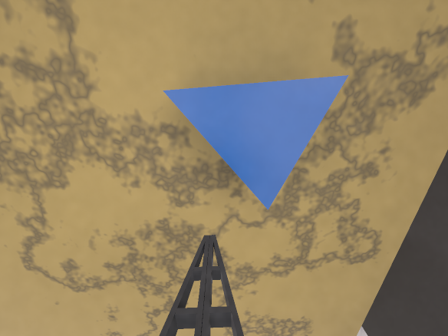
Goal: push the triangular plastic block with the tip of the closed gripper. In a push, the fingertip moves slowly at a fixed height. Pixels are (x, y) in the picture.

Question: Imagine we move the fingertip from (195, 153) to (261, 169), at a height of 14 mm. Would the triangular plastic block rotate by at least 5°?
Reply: Yes.
